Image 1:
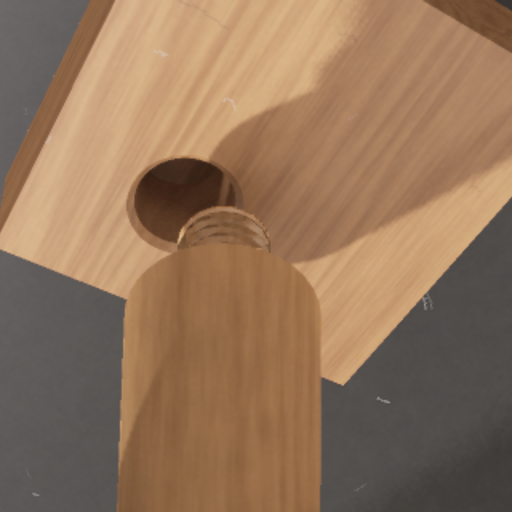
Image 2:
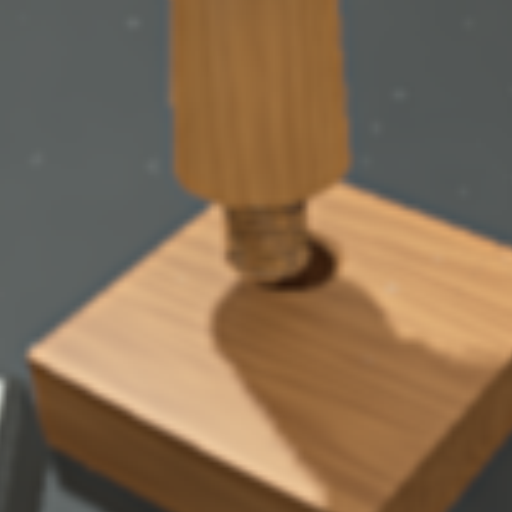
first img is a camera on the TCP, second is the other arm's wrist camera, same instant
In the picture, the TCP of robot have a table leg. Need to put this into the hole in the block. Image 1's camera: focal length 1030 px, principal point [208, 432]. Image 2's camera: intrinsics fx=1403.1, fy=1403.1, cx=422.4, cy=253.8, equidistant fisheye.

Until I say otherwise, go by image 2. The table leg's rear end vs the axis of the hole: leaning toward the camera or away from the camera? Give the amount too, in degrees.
Away, 4°

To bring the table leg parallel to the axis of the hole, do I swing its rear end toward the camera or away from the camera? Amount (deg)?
Toward, 4°

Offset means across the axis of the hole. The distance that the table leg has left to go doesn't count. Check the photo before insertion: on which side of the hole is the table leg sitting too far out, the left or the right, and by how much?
The left, 4.5 mm

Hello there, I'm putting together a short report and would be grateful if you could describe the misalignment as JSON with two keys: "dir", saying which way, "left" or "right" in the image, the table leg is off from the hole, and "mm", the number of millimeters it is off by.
{"dir": "left", "mm": 4.5}

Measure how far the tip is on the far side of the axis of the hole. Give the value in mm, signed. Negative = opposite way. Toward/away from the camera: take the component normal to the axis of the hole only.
-6.0

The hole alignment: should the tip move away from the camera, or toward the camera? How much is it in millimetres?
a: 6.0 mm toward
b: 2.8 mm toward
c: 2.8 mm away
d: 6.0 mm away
d

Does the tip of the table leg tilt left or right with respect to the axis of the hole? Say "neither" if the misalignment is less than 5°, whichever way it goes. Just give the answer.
neither
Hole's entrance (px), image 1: [185, 206]
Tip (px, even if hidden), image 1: [224, 241]
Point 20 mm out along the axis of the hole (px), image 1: [188, 279]
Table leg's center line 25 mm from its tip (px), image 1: [222, 342]
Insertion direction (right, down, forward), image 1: [-0.04, -0.73, 0.68]
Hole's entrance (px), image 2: [291, 258]
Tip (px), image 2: [267, 256]
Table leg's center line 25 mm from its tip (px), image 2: [260, 138]
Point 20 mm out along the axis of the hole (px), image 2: [289, 171]
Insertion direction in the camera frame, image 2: [-0.04, 0.79, 0.61]
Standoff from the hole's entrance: 5.3 mm
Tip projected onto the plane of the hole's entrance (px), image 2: [268, 279]
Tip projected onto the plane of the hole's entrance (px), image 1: [222, 223]

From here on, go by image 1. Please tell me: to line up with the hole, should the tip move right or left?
Left
